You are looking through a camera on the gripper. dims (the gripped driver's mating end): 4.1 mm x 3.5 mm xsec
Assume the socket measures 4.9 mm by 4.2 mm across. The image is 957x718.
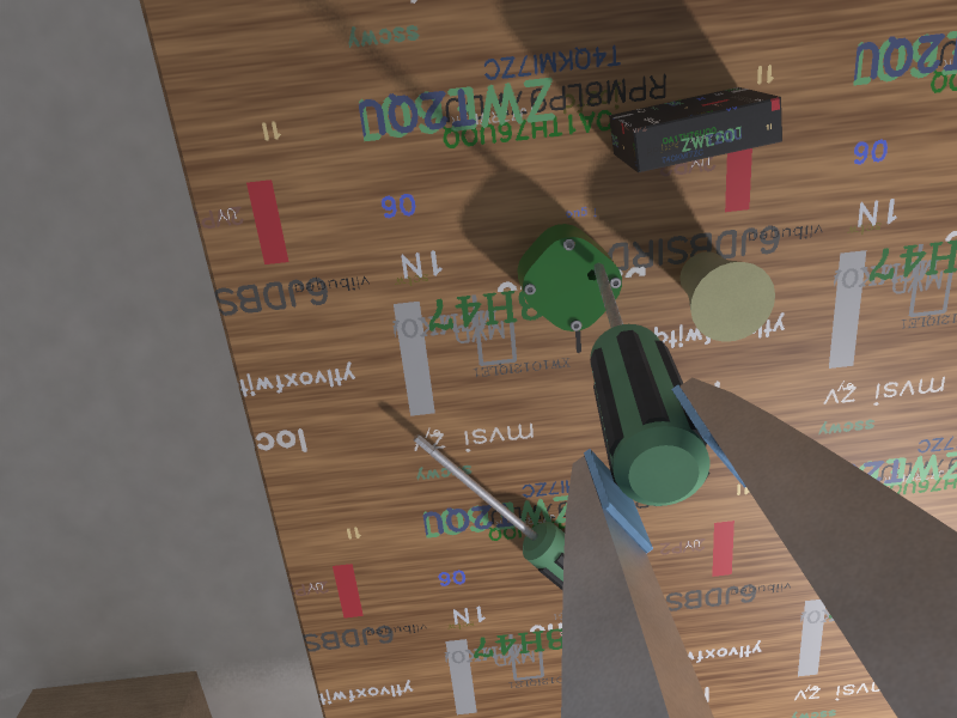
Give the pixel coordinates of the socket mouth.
(593, 275)
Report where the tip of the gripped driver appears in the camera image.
(598, 267)
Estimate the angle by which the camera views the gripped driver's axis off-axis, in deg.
20 degrees
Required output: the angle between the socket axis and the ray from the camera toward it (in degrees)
22 degrees
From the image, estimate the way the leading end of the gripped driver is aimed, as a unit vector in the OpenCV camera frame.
[0.05, -0.42, 0.90]
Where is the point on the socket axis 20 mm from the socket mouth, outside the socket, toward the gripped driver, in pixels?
(603, 292)
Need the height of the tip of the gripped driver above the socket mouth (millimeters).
2 mm
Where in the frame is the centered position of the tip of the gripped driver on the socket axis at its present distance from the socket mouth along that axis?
(594, 276)
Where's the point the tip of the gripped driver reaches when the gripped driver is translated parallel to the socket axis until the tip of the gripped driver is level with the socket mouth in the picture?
(597, 265)
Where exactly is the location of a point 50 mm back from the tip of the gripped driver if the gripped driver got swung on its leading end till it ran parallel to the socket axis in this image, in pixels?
(629, 313)
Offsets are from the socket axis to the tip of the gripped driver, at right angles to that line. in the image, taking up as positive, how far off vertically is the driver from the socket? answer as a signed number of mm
+4 mm
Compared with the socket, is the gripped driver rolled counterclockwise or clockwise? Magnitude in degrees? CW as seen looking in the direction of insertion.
Hard to tell from this view: somewhere between 43 degrees clockwise and 14 degrees clockwise. I'd look again from closer, or from another side.
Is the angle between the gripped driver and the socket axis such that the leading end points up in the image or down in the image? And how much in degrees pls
Up, 1 degree
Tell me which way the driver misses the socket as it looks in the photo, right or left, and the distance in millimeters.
Right, 1 millimeter
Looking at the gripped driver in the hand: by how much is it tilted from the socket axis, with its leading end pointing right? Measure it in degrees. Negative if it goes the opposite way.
6
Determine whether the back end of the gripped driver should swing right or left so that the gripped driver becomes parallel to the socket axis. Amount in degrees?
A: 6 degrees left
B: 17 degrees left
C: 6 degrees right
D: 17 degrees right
C
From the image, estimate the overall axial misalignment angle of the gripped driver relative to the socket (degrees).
6 degrees
